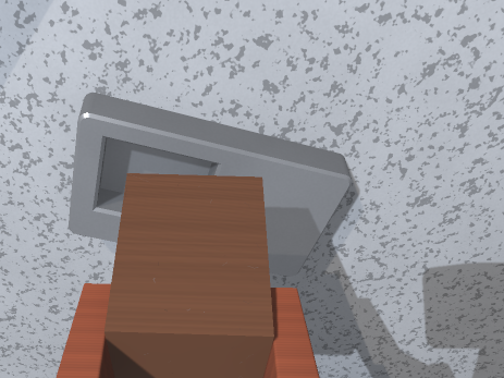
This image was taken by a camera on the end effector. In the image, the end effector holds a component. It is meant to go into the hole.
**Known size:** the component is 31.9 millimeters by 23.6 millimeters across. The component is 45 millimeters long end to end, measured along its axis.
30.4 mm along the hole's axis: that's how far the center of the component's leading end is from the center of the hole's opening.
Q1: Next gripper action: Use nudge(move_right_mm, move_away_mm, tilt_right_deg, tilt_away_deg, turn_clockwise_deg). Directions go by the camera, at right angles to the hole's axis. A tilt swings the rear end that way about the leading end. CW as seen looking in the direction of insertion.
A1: nudge(-11.4, 16.1, 0, -5, 13)
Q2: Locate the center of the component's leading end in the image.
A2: (193, 212)
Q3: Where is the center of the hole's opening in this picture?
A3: (154, 188)
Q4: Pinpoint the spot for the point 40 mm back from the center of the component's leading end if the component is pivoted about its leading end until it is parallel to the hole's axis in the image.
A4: (191, 336)
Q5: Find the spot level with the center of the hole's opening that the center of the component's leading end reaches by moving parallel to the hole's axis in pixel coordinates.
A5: (195, 145)
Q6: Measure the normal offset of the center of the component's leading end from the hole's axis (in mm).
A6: 19.7 mm
